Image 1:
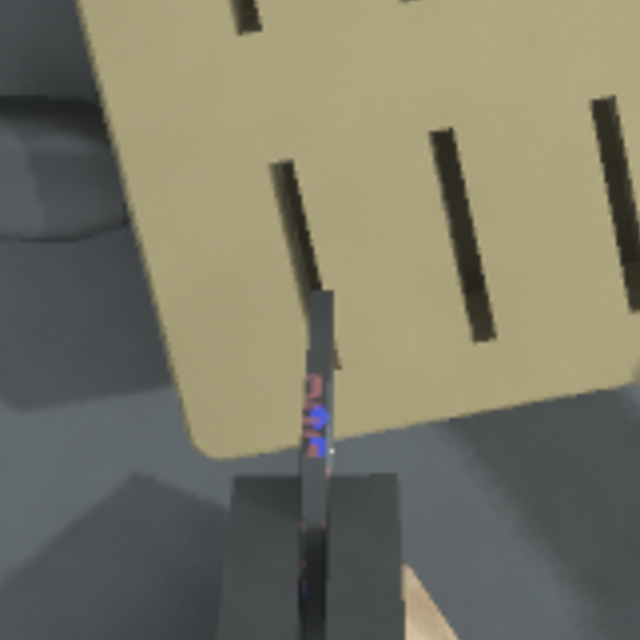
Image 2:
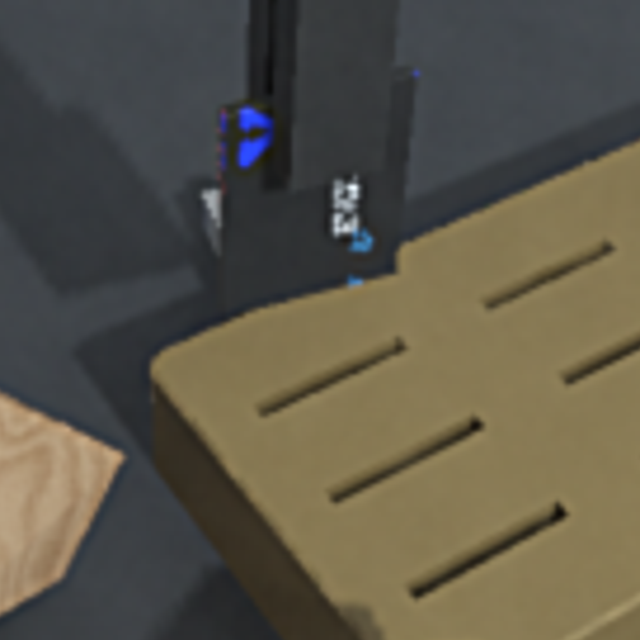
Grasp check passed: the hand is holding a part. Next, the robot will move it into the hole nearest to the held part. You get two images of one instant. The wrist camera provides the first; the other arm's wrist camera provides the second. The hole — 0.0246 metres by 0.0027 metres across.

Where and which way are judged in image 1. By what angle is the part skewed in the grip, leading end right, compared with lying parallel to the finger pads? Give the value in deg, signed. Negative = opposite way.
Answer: 1
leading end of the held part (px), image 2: (307, 291)
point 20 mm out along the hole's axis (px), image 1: (300, 351)
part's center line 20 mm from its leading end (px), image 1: (318, 509)
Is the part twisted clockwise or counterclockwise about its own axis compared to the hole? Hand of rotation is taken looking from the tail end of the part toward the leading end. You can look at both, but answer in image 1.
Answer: clockwise
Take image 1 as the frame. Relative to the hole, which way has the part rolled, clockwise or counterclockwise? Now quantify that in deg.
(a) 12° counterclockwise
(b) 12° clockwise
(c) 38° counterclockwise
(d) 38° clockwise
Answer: b
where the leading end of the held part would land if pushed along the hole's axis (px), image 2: (301, 397)
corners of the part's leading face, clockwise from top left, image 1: (311, 289), (333, 289), (335, 512), (314, 512)
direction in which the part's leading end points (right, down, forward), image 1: [0.02, -0.26, 0.97]
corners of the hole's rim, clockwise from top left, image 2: (251, 404), (397, 336), (409, 348), (262, 417)
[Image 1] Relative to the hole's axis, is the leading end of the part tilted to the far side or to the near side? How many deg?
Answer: 0°
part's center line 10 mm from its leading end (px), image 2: (311, 232)
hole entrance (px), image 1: (304, 268)
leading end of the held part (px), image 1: (323, 402)
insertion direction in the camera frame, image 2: [-0.01, 0.74, 0.67]
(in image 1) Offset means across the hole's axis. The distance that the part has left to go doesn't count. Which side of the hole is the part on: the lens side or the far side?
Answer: the far side
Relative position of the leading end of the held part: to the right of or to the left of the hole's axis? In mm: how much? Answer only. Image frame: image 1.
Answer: 2.5 mm right
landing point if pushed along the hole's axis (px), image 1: (325, 314)
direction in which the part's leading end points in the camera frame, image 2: [-0.01, 0.75, 0.67]
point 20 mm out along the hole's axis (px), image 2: (339, 270)
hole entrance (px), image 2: (331, 376)
